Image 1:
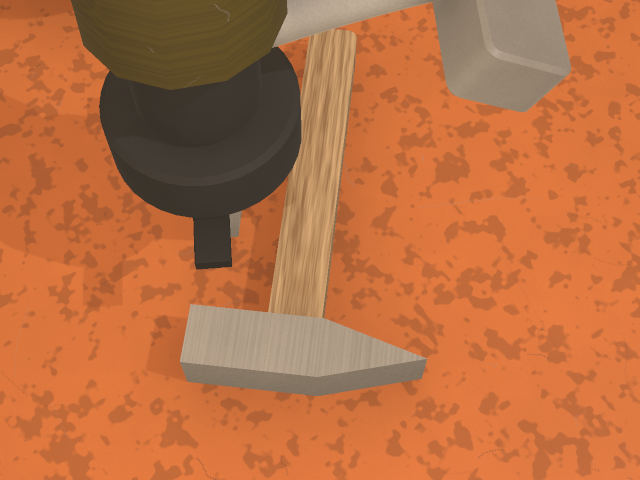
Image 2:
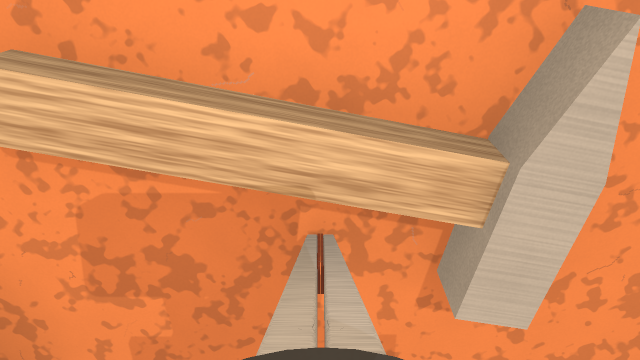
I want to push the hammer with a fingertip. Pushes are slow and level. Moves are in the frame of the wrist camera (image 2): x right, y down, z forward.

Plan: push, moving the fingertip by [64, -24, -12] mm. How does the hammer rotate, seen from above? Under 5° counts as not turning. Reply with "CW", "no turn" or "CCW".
no turn

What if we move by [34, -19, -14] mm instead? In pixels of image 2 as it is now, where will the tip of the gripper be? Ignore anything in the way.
[430, 191]

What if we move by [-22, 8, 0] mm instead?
[254, 269]
